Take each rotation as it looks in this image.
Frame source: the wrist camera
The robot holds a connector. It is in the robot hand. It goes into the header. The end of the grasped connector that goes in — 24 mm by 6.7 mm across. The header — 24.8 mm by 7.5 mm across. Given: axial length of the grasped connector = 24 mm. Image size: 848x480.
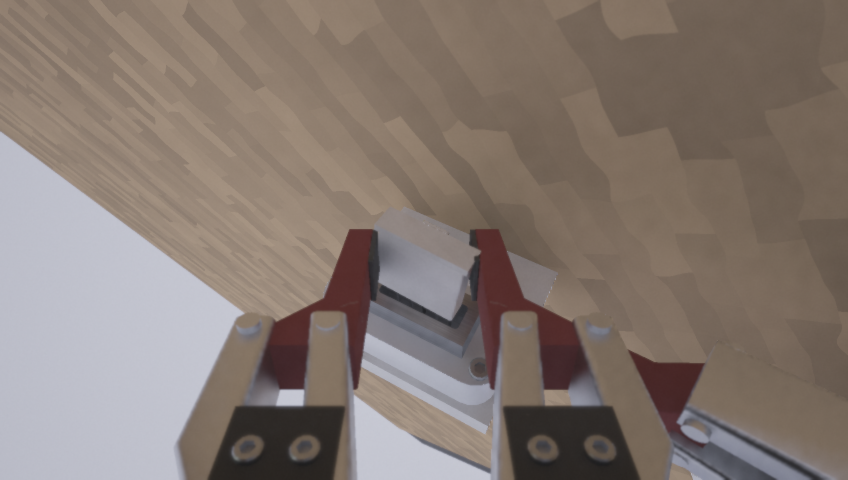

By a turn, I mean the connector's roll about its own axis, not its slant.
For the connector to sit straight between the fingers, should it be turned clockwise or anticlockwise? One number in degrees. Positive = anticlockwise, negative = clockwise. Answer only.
+30
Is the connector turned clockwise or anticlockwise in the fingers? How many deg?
Clockwise, 30°
